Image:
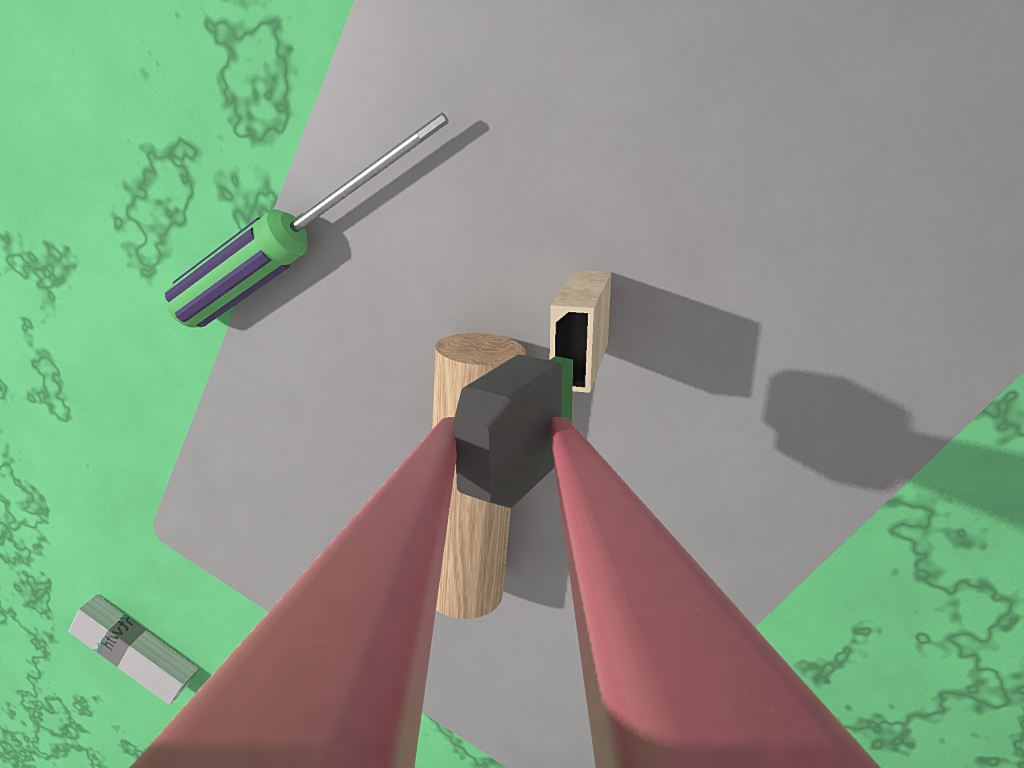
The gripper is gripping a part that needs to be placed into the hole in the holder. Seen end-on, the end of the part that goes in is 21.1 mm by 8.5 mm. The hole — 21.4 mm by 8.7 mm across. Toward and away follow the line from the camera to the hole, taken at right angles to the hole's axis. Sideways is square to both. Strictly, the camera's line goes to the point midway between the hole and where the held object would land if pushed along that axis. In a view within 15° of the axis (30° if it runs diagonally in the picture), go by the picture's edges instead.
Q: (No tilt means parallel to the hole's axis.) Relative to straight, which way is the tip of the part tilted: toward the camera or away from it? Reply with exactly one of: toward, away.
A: toward
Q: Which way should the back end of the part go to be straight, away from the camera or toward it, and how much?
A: Toward the camera, 8.4 degrees.
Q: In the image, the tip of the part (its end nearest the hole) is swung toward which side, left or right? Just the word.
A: right
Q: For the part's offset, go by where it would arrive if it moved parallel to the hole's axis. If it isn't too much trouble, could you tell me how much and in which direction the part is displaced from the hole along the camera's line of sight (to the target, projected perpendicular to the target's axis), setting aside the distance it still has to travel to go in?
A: 7.0 mm away from the camera
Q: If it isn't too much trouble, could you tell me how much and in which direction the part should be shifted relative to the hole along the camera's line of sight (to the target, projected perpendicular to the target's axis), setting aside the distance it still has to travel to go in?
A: 7.0 mm toward the camera
